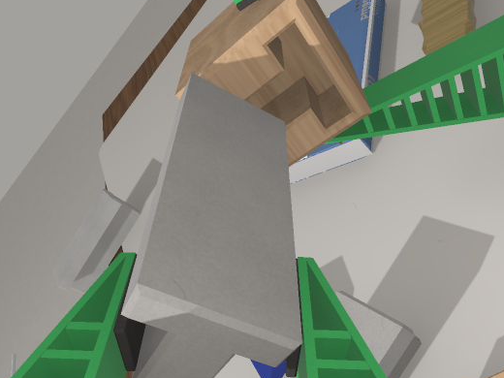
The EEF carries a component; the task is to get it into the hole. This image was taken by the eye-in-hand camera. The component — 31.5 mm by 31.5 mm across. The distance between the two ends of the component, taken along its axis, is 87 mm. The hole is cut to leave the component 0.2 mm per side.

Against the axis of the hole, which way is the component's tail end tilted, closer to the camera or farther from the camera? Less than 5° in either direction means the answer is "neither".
neither

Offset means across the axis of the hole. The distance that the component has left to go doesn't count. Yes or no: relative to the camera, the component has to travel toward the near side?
Yes

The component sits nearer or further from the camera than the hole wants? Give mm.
Further, 11 mm.

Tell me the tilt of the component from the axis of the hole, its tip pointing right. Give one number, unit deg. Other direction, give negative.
1

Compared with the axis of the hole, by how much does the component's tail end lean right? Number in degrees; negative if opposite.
-1

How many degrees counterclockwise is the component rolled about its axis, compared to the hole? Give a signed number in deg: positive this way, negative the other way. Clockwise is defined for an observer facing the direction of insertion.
24

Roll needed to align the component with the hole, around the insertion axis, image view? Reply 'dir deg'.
cw 24

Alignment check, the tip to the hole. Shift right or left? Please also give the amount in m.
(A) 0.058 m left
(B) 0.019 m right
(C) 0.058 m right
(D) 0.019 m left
B
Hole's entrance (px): (279, 104)
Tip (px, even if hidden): (217, 138)

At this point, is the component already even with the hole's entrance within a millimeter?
Yes
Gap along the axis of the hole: 0.000 m
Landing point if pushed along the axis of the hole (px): (217, 138)
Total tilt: 1°
